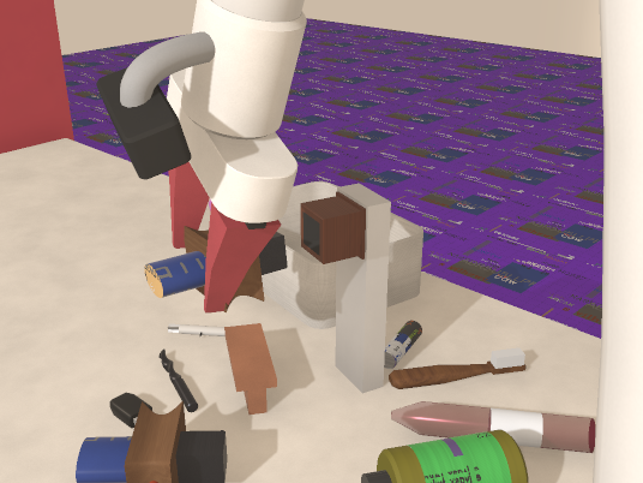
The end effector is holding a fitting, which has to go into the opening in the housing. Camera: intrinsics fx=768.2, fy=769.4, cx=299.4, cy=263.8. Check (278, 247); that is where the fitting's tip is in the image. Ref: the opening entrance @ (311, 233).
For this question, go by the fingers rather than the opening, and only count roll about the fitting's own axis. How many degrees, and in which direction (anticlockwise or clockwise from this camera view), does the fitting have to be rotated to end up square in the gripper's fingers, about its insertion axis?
23°, clockwise
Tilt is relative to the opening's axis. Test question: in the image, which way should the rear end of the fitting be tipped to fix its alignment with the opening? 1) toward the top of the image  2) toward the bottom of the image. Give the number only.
1
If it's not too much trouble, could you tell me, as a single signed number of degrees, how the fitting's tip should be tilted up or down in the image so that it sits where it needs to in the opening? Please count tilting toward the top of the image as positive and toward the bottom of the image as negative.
-2°
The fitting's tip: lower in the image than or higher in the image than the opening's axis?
Lower
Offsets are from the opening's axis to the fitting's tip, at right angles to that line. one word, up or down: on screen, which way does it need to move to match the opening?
up
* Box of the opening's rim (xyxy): [303, 211, 319, 256]
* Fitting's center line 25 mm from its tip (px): (241, 257)
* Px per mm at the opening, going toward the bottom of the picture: 1.6
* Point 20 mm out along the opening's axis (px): (282, 240)
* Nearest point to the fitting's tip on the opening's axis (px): (280, 240)
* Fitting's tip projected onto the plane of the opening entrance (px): (309, 240)
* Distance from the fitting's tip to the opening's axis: 6.6 mm
